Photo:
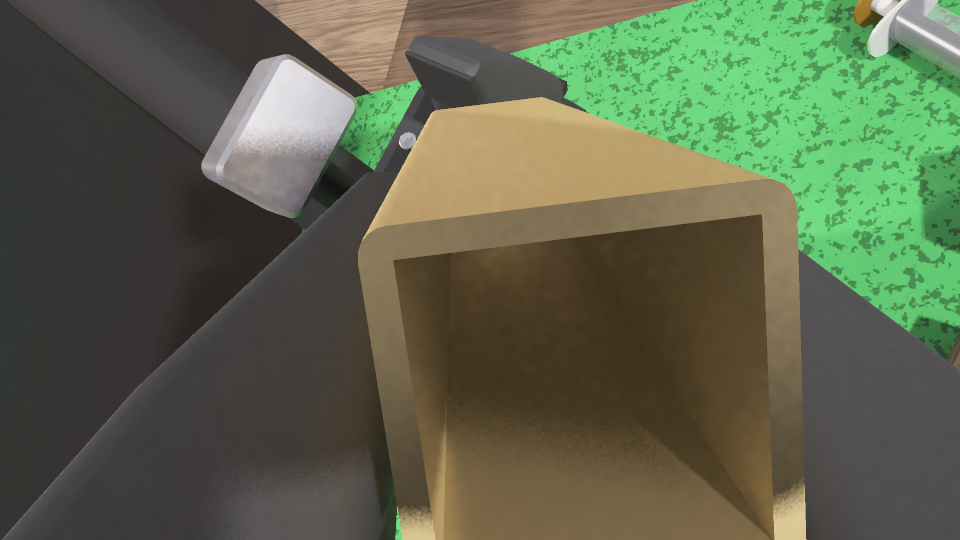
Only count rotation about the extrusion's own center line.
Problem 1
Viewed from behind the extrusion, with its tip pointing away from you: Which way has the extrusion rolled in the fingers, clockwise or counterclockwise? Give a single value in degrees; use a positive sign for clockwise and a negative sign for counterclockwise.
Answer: -7
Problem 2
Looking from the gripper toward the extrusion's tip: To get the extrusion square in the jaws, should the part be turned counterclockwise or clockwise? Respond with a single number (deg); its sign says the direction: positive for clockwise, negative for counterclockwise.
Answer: 7
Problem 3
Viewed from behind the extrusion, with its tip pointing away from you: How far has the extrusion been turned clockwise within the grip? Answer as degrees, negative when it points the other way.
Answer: -7
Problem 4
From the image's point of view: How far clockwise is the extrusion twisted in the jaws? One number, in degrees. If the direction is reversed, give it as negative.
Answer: -7
